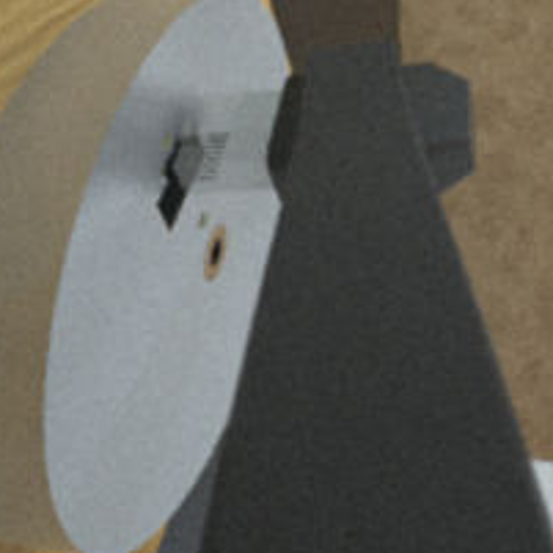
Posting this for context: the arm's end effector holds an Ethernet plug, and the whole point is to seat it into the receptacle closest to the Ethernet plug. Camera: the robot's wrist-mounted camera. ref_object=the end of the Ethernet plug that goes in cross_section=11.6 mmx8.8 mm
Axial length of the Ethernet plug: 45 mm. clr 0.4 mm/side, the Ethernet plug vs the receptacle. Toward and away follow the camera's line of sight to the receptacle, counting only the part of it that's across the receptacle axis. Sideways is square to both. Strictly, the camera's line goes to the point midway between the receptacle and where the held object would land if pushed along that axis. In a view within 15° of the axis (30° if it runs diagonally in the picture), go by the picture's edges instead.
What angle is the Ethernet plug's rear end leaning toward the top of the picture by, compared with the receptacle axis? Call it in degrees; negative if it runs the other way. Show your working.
Leading end at [192, 143]
30 mm back along its center line: [379, 130]
If it were straight, that would be at [375, 154]
The difference has a component of 23.9 px toward the top of the picture
At about 7.69 px/mm, that's 23.9 / 7.69 = 3.1 mm
Its rear end leans asin(3.1 / 30) = 6° that way, so its leading end points toward the bottom of the picture
Final answer: +6
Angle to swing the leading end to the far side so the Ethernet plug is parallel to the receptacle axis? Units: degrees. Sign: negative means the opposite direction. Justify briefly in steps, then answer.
If it were straight, the Ethernet plug would be seen about 62° from end-on
It's seen about 66° from end-on
Its rear end leans 66 - 62 = 4° to the far side, so its leading end points to the near side
Final answer: +4
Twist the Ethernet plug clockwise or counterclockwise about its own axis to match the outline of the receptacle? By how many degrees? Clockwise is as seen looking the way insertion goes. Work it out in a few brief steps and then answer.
Across its leading end, its midline runs from [178, 181] to [204, 109]
Matched to the receptacle, that would run from [178, 181] to [204, 109]
So it's rolled about 0°
Final answer: 0°
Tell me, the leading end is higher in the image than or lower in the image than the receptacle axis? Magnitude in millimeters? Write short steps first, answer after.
Leading end at [192, 143], receptacle at [182, 177]
Gap along the axis ≈ 0.8 mm
Pushed straight in, it lands at [187, 143]
Its miss has a component of 34.8 px toward the top of the picture
Scale that way ≈ 7.7 px/mm
Offset = 34.8 / 7.7 = 4.5 mm
Final answer: 4.5 mm higher
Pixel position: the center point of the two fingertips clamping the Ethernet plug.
[354, 118]
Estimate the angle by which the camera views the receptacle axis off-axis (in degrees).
62
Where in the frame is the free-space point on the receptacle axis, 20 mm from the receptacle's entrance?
[303, 185]
